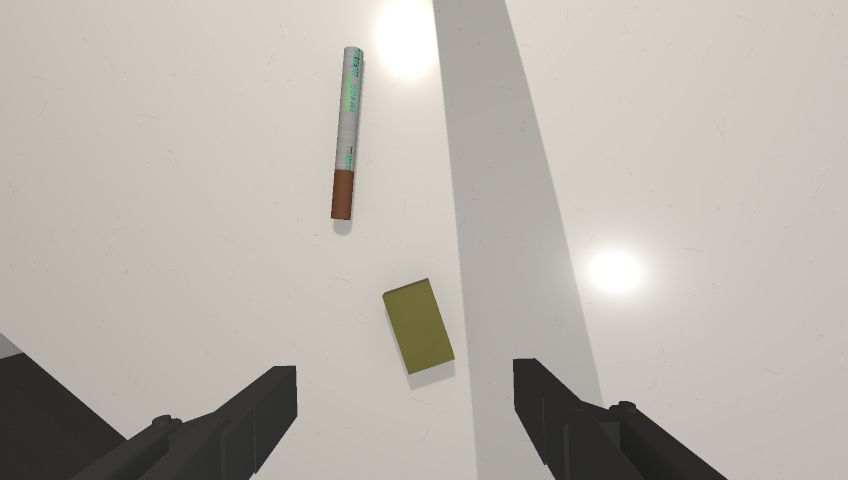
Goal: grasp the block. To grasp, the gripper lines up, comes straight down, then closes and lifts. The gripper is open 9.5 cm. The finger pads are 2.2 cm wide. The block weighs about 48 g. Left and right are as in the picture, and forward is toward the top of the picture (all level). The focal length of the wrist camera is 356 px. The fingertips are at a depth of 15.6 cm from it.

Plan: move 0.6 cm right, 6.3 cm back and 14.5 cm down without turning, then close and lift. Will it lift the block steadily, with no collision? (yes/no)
no
